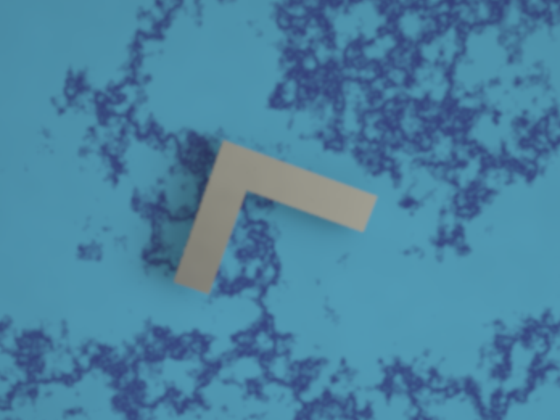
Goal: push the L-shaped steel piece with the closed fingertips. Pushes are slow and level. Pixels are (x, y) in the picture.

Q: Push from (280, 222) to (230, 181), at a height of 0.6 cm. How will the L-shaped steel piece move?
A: It slides along with almost no turn.
